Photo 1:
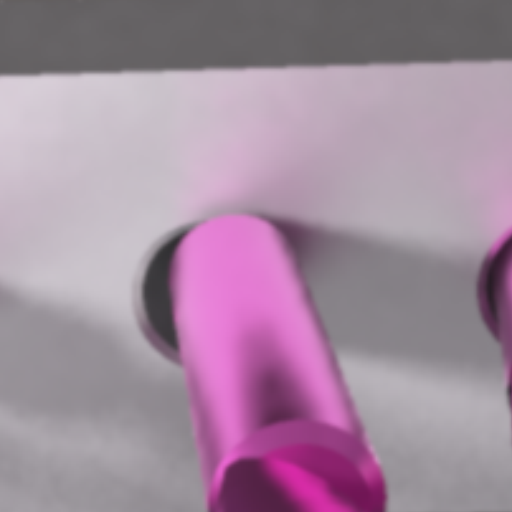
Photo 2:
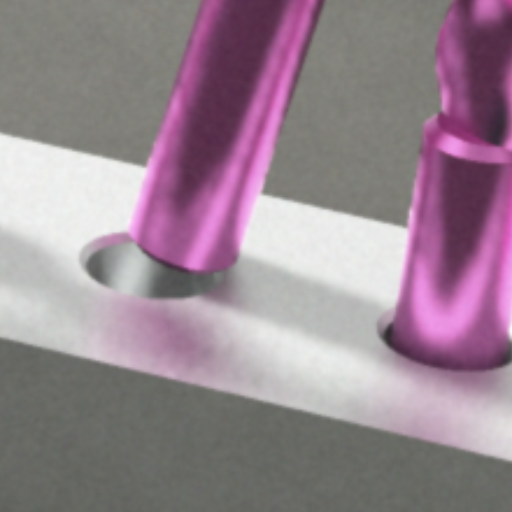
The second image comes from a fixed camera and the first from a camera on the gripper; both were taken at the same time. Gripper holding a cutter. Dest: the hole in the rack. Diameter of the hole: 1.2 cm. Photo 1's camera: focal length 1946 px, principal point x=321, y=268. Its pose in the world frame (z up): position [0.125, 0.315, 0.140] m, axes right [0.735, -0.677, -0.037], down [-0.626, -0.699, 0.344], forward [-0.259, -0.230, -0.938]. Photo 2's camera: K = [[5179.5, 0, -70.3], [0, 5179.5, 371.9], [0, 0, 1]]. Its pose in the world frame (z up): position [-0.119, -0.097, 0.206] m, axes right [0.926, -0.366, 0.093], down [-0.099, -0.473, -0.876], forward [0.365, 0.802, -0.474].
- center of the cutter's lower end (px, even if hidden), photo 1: x=233, y=274
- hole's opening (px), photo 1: x=212, y=298
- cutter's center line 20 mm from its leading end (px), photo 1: x=256, y=355
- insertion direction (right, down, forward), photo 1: [0.04, -0.34, 0.94]
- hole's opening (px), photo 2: x=151, y=264
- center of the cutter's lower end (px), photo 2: x=179, y=250
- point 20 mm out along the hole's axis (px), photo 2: x=176, y=68
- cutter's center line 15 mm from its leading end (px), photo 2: x=226, y=109
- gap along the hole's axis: 1 mm
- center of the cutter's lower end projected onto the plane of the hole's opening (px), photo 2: x=178, y=259
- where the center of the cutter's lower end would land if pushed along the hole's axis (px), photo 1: x=234, y=270

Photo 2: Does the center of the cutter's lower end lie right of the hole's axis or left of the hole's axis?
right

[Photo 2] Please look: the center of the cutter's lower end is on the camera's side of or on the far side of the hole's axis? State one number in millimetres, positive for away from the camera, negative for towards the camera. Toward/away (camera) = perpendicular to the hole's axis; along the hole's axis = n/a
2

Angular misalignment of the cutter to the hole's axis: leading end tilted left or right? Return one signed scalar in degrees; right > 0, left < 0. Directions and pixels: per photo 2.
-10

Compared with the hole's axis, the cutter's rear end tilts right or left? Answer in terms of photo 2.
right

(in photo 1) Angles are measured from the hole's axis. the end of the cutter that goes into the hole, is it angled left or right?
left

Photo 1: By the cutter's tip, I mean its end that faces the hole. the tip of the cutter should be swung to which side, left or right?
right
